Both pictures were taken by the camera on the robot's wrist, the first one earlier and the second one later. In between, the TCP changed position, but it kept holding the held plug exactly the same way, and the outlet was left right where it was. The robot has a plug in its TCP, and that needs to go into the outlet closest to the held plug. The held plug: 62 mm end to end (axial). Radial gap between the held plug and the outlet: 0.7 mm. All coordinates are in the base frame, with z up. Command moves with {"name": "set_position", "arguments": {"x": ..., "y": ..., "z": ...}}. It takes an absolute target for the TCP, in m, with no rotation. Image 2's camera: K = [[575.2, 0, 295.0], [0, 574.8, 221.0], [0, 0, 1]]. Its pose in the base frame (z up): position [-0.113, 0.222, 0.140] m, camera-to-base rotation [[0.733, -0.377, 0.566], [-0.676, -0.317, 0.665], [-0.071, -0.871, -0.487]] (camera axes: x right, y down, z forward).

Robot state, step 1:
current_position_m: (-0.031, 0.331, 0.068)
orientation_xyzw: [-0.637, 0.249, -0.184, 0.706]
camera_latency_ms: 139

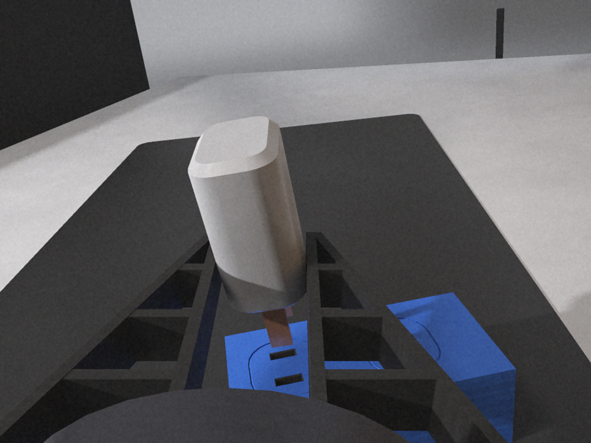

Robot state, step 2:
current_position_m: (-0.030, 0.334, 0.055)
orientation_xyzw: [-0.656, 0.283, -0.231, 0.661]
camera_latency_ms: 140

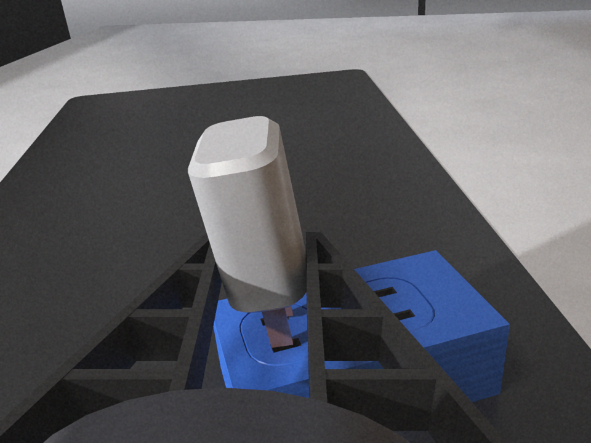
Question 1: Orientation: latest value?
[-0.656, 0.283, -0.231, 0.661]
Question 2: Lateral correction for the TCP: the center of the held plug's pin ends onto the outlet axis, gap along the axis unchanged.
{"name": "set_position", "arguments": {"x": -0.030, "y": 0.335, "z": 0.055}}
